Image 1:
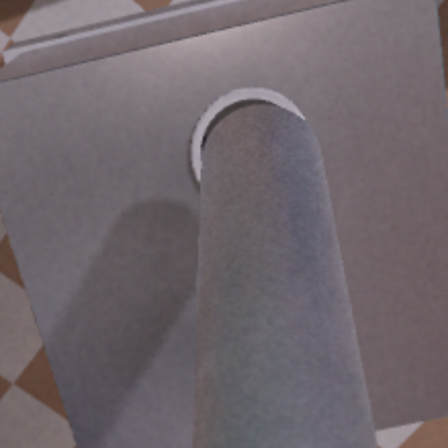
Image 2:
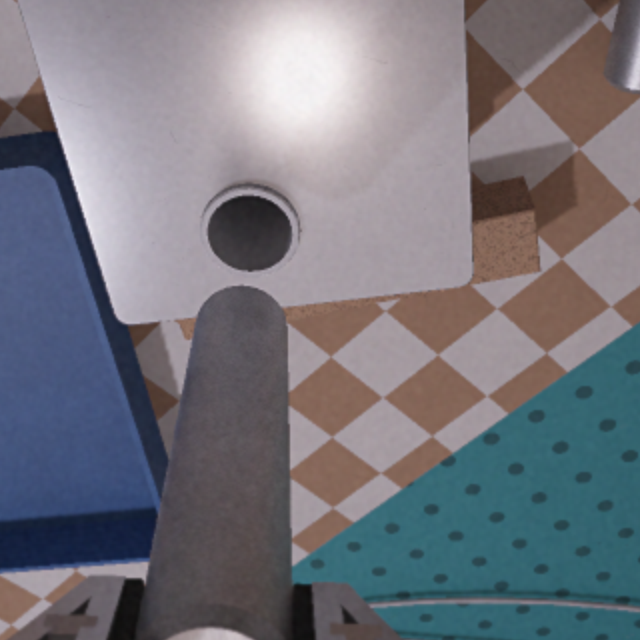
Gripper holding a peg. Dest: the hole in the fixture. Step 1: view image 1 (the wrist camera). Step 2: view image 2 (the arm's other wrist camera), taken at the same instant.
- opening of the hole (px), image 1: [252, 153]
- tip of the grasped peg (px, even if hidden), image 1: [261, 159]
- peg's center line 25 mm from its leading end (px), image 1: [266, 229]
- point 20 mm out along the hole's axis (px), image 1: [258, 176]
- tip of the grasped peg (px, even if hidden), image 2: [241, 325]
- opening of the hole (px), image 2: [249, 234]
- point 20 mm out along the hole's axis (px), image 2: [244, 279]
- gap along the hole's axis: 30.8 mm
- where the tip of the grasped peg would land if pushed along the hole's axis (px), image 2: [249, 252]
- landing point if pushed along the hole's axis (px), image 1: [251, 126]

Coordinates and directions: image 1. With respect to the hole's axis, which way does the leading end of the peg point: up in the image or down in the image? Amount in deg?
12° up

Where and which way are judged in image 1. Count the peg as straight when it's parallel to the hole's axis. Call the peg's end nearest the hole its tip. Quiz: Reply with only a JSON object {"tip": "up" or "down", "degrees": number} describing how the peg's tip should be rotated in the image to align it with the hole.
{"tip": "down", "degrees": 12}

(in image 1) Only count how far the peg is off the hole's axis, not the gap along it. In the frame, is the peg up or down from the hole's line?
It's up from the line in the frame.

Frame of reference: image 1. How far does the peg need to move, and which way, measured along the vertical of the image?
5.0 mm toward the bottom

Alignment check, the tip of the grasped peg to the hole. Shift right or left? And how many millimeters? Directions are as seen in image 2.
0.5 mm left

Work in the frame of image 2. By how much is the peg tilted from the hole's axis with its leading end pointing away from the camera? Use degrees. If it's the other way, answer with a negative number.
12
